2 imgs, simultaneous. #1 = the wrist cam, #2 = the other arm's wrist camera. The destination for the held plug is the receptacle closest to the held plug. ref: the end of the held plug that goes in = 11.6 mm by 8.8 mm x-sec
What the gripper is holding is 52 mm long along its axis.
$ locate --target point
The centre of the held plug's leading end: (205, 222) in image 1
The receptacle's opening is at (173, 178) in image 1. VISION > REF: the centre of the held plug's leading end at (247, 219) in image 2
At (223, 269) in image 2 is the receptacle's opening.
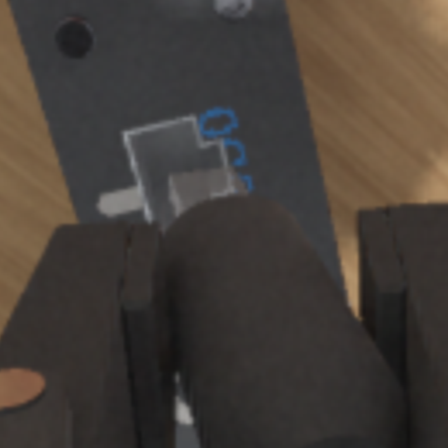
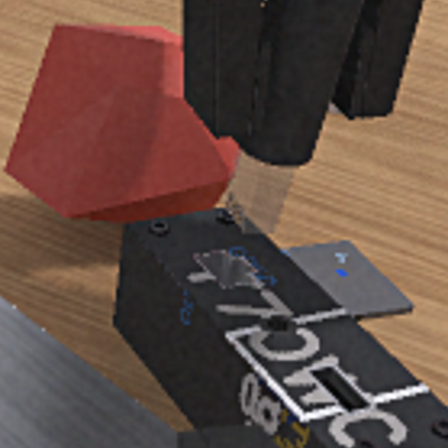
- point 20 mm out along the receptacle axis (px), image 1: (183, 251)
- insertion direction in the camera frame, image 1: [-0.15, -0.44, 0.88]
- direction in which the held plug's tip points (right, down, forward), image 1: [-0.25, -0.43, 0.87]
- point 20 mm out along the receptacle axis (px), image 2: (241, 177)
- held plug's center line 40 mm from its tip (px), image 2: (310, 8)
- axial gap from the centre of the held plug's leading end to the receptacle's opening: 11 mm
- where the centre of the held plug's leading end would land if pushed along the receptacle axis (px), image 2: (237, 270)
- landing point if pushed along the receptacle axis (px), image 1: (198, 183)
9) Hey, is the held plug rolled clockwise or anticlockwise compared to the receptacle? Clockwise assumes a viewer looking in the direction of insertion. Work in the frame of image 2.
clockwise
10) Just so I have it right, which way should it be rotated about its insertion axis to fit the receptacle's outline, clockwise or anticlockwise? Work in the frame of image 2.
Anticlockwise
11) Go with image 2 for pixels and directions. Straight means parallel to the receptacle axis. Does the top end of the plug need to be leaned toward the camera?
Yes
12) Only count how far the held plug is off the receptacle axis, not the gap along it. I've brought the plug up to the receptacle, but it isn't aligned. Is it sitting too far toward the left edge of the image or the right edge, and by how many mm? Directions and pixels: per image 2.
The right edge, 3 mm
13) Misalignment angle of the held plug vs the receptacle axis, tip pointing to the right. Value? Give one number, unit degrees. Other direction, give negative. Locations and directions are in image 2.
-5.1
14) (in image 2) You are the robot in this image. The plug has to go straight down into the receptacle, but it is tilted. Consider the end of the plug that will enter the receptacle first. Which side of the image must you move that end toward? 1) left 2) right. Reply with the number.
2
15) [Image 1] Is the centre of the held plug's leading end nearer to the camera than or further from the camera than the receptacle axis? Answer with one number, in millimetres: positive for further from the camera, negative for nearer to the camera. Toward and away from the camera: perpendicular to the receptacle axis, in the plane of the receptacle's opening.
+1
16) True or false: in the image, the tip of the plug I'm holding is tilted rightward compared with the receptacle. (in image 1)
False
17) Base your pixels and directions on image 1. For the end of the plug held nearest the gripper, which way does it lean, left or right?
right
